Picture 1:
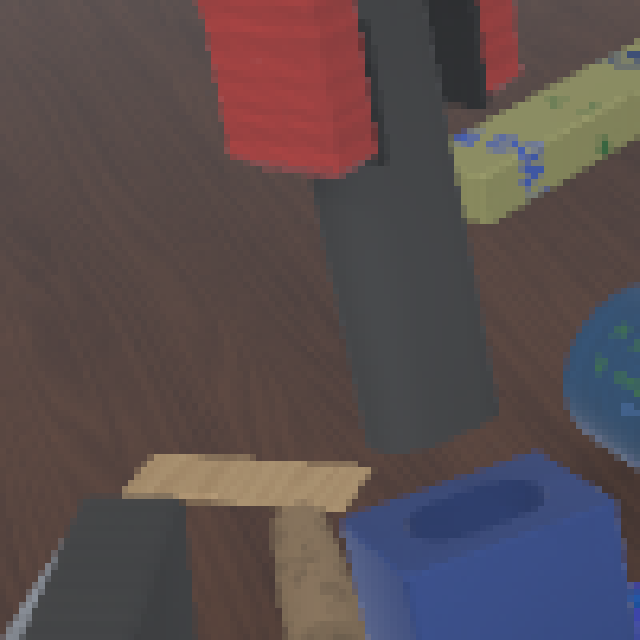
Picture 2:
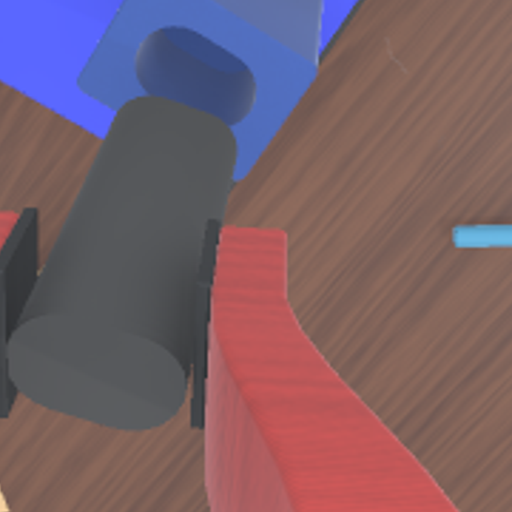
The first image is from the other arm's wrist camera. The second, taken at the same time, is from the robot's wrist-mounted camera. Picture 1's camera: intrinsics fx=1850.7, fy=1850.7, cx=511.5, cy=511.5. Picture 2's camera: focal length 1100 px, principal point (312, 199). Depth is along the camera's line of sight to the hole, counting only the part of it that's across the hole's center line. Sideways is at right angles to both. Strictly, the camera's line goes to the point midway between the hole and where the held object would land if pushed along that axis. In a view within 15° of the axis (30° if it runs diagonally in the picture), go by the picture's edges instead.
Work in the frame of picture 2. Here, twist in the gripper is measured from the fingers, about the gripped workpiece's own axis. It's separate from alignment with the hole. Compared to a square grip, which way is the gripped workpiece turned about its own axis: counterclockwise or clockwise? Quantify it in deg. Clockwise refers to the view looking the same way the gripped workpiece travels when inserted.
Clockwise, 15.4°

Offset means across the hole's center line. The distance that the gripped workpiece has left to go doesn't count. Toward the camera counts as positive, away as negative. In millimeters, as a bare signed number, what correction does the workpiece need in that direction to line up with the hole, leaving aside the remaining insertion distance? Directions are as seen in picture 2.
6.1

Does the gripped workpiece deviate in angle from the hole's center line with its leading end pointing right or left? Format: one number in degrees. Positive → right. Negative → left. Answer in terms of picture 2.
0.0

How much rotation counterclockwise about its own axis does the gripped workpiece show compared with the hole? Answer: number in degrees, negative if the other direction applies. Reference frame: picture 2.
13.0

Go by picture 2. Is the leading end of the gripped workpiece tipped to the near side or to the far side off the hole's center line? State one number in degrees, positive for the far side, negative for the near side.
0.0

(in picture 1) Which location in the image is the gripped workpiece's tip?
(433, 425)

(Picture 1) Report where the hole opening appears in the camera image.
(475, 509)

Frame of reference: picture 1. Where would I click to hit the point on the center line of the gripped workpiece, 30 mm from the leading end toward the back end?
(389, 207)

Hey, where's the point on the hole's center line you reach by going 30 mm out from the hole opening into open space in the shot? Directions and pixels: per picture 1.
(434, 295)

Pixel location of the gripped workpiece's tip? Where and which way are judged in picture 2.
(174, 141)

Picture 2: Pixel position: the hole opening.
(195, 78)

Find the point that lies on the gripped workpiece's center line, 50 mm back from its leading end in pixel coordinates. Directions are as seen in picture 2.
(108, 337)

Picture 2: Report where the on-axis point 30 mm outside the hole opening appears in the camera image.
(166, 164)

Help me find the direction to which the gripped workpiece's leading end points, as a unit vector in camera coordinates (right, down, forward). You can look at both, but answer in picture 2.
[0.03, -0.47, 0.88]

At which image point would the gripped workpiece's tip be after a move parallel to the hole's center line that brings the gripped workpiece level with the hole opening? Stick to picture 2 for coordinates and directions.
(184, 112)

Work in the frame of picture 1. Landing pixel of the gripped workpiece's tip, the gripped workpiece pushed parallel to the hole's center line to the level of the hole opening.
(447, 499)
